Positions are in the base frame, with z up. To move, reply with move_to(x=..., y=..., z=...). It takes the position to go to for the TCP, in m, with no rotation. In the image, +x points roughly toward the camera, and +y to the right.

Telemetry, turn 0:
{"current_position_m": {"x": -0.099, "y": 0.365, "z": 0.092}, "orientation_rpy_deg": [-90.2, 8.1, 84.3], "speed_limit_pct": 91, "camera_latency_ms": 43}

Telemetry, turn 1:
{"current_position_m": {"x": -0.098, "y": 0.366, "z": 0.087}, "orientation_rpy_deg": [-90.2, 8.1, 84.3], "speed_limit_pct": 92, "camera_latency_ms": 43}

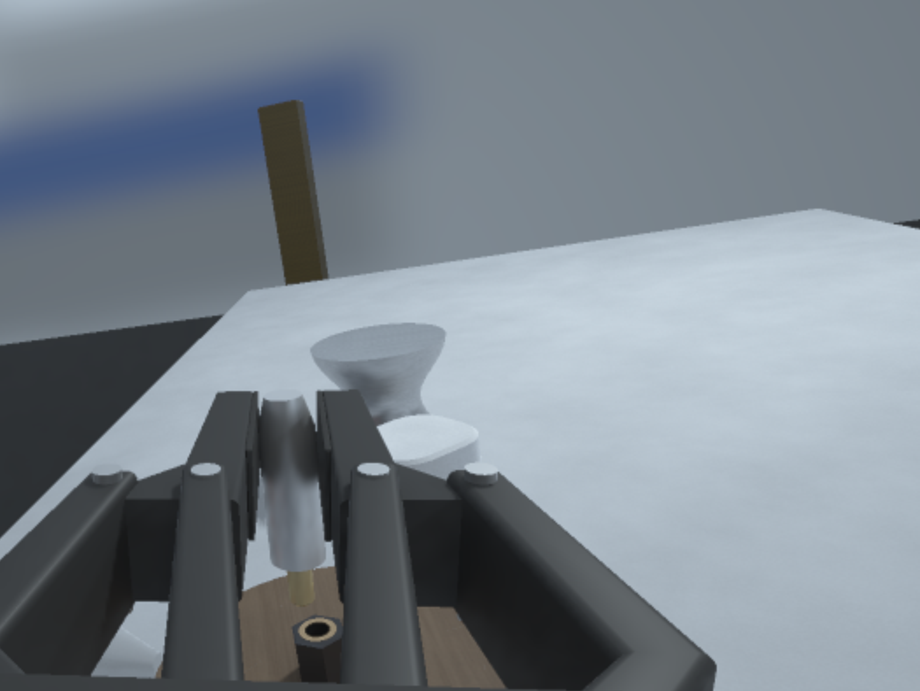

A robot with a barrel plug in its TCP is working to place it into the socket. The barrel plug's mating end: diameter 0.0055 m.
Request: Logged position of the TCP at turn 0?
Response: {"x": -0.099, "y": 0.365, "z": 0.092}
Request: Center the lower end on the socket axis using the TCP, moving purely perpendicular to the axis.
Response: move_to(x=-0.097, y=0.368, z=0.087)
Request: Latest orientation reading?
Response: [-90.2, 8.1, 84.3]
